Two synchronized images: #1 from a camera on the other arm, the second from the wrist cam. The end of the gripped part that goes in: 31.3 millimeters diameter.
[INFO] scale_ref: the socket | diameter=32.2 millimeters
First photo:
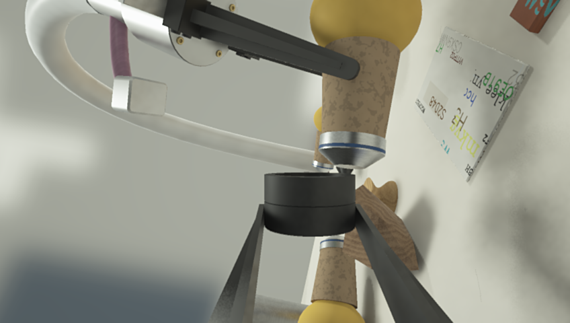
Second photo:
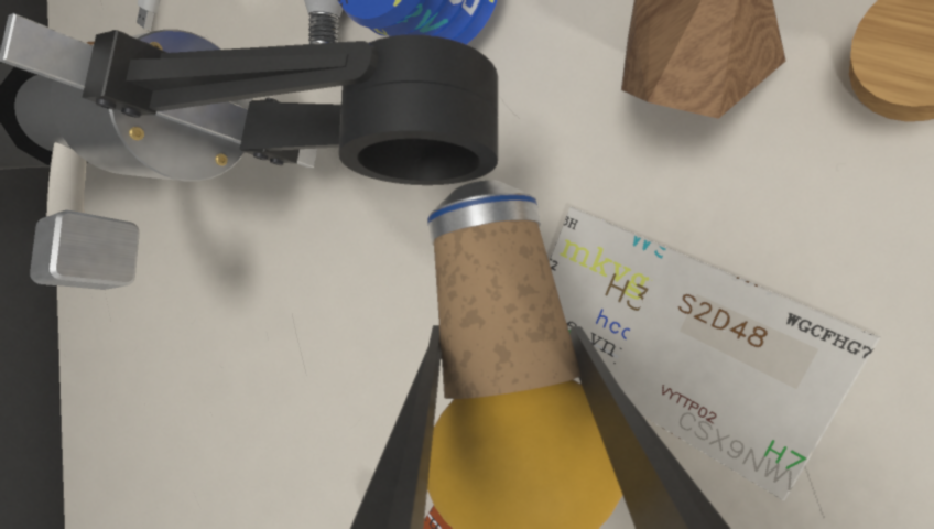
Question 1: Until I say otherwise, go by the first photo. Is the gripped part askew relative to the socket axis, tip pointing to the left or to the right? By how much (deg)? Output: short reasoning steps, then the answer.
Tip at (349, 167)
50 mm back along its center line: (359, 66)
If it were straight, that would be at (350, 61)
The difference has a component of 10.1 px to the right
At about 2.11 px/mm, that's 10.1 / 2.11 = 4.8 mm
Its rear end leans asin(4.8 / 50) = 6° that way, so its tip points to the left
Answer: Left, 6°
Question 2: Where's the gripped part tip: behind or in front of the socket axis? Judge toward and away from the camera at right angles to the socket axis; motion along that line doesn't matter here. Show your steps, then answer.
The first photo: tip at (349, 167), socket at (309, 174)
The second photo: tip at (477, 188), socket at (419, 161)
Let g be the gap along the axis, d the offset away from the first photo's camera, and s the offset to the right in the first photo
s ≈ 18.8 mm
In the first photo it looks 3.6 mm out along the axis: 1.0 g + 0.06 d = 3.6
In the second photo it looks 16.8 mm across the axis (right is positive): 0.84 d + 0.54 s = 16.8
Solving: g = 3.1 mm, d = 7.9 mm
Answer: Behind
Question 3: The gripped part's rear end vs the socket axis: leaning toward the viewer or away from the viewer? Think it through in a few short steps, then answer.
If it were straight, the gripped part would be seen about 88° from end-on
It's seen about 97° from end-on
Its rear end leans 97 - 88 = 9° away from the viewer, so its tip points toward the viewer
Answer: Away
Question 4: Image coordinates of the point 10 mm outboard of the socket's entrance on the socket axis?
(309, 152)
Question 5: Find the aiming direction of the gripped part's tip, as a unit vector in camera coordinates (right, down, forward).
[-0.11, 0.99, -0.11]
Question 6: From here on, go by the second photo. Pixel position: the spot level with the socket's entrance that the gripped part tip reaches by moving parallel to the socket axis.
(477, 177)
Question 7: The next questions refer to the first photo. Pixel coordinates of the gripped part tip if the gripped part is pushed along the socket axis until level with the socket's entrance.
(349, 173)
